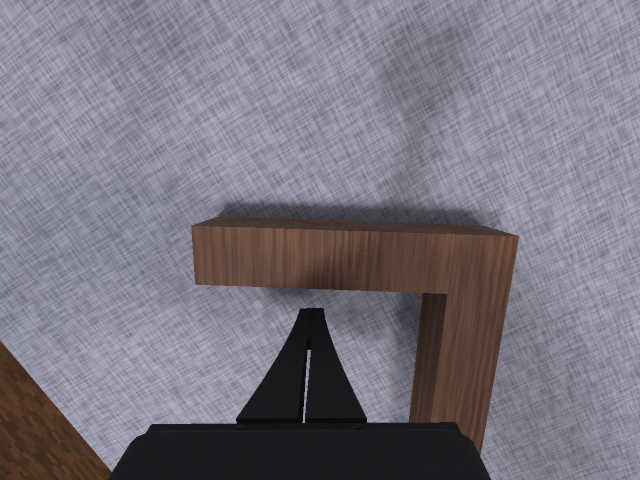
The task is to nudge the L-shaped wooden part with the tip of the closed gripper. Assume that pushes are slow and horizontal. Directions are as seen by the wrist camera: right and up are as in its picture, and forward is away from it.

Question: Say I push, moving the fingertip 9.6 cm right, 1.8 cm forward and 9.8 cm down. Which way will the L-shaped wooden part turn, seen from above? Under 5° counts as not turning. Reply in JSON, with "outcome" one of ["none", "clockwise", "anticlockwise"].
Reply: {"outcome": "anticlockwise"}
